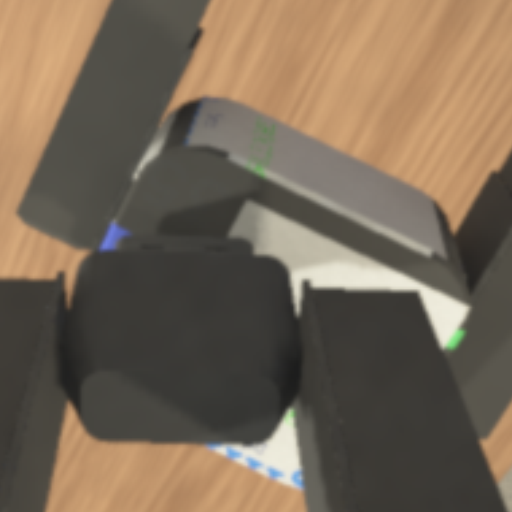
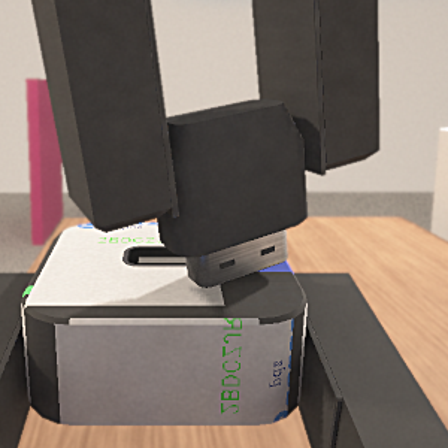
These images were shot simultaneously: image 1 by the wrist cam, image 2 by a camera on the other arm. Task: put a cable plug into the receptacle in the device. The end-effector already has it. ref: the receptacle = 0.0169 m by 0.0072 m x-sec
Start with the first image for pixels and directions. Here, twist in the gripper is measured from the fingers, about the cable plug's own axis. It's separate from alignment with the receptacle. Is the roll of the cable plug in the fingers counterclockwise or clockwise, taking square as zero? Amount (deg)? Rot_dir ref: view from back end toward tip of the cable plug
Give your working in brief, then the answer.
Across its tip, its midline runs from (114,257) to (254,261)
Square in the fingers, that would run from (114,257) to (254,261)
So it's rolled about 0°
=> 0 deg

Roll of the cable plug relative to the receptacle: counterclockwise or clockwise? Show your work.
Across its tip, its midline runs from (114,257) to (254,261)
Matched to the receptacle, that would run from (119,233) to (247,284)
So it's rolled about 23° counterclockwise
=> Counterclockwise

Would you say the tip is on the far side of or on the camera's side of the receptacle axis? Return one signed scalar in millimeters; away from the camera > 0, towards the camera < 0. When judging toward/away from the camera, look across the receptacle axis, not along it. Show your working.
The first image: tip at (184,259), receptacle at (235,334)
The second image: tip at (238,266), receptacle at (176,255)
Let g be the gap along the axis, d the offset away from the first image's camera, and s the offset to the right in the first image
s ≈ -7.7 mm
In the first image it looks -7.1 mm out along the axis: 0.57 g + 0.82 d + 0.05 s = -7.1
In the second image it looks -1.6 mm out along the axis: 0.91 g + 0.39 d - 0.11 s = -1.6
Solving: g = 1.2 mm, d = -9.0 mm
=> -9.0

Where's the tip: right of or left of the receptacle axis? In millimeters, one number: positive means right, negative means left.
-7.7

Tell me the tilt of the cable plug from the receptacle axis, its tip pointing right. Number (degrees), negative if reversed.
-8

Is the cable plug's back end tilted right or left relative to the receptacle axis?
Right
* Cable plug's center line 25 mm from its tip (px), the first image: (179,407)
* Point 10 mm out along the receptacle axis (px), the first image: (226,388)
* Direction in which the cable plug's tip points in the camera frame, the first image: [0.01, -0.35, 0.94]
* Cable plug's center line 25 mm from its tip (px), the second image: (223,112)
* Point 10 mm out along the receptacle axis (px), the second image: (176,200)
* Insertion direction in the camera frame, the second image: [0.00, 0.97, 0.24]
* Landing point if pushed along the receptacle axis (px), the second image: (238,274)
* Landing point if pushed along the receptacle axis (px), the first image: (185,254)

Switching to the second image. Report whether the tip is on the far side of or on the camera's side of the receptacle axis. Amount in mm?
Camera's side, 6.0 mm

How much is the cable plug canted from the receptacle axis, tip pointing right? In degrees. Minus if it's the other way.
+7

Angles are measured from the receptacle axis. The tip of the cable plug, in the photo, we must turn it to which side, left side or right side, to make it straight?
left
